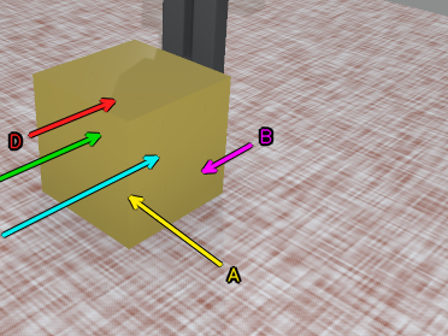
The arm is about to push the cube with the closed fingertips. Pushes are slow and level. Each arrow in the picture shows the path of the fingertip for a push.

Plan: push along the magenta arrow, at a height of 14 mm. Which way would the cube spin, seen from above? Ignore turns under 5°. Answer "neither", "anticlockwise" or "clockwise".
clockwise
